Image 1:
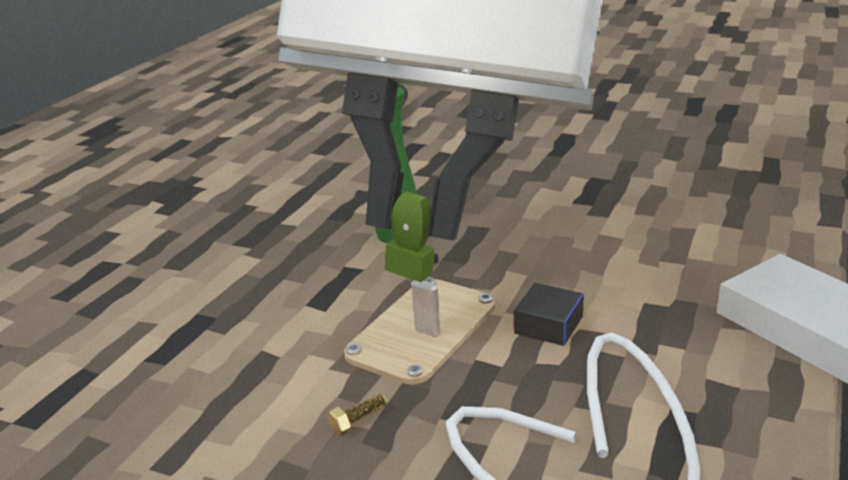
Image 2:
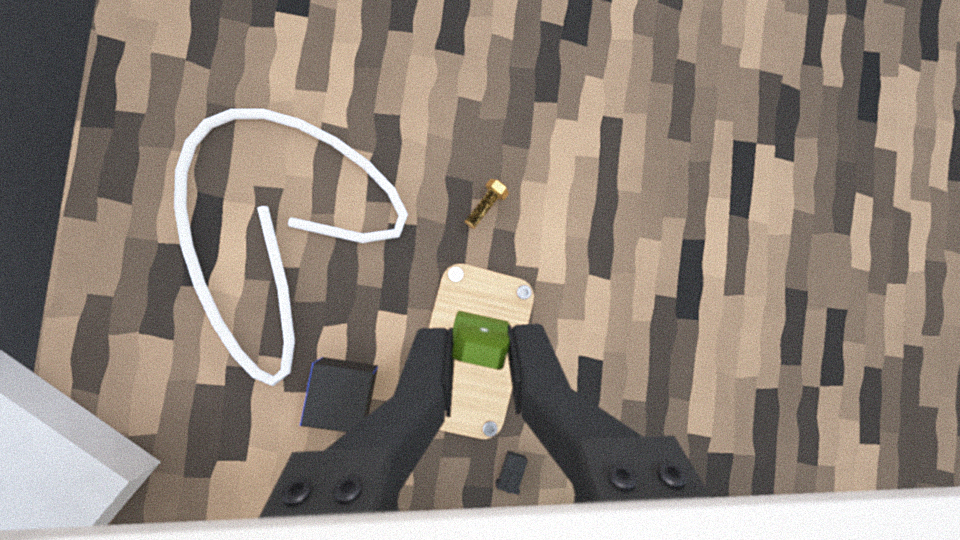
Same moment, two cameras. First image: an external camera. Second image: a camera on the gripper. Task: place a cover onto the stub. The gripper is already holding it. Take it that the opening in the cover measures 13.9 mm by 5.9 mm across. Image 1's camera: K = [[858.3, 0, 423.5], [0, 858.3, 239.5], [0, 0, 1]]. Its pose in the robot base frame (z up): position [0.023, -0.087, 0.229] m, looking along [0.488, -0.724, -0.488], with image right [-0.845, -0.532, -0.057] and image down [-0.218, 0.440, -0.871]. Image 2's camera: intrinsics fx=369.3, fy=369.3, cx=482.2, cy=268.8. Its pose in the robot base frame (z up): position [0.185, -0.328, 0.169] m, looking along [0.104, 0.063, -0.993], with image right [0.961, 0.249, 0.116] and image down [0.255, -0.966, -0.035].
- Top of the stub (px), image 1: [424, 282]
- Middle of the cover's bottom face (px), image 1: [408, 271]
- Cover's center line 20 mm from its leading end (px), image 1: [411, 229]
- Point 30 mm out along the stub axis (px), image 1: [420, 222]
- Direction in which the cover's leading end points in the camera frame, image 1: [-0.06, 0.88, 0.47]
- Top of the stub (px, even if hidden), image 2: [467, 349]
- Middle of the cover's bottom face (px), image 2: [480, 330]
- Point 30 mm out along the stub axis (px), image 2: [475, 367]
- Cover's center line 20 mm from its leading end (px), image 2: [480, 342]
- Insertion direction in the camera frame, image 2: [-0.12, 0.03, 0.99]
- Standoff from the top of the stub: 10.3 mm
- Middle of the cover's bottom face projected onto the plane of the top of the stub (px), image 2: [477, 326]
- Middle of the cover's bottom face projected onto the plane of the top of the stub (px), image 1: [410, 292]
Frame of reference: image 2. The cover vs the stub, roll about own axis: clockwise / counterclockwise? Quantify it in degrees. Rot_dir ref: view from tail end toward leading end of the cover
2° counterclockwise
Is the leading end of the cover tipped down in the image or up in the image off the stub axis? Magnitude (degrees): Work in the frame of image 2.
3° up
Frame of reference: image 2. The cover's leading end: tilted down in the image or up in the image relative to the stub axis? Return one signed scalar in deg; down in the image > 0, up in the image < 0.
-3
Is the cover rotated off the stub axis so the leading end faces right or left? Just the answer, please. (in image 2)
Right
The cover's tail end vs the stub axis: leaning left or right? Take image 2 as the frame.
Left
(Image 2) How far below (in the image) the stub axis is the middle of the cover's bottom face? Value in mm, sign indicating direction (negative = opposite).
-8.5
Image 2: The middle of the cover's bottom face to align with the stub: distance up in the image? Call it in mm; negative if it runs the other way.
-8.5
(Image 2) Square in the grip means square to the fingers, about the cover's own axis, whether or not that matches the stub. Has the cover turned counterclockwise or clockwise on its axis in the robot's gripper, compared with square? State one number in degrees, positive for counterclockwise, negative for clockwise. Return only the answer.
-15
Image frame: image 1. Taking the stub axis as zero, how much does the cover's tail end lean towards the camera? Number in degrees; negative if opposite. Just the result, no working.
-1
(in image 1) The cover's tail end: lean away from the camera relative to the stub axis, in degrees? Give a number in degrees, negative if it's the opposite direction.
1
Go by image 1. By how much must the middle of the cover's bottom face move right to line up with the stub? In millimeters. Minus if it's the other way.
6.3
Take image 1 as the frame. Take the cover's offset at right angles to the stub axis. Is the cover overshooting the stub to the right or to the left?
left
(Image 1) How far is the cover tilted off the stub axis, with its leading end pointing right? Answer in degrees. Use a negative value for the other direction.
-7
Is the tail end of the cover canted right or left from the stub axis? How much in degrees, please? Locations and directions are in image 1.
7° right
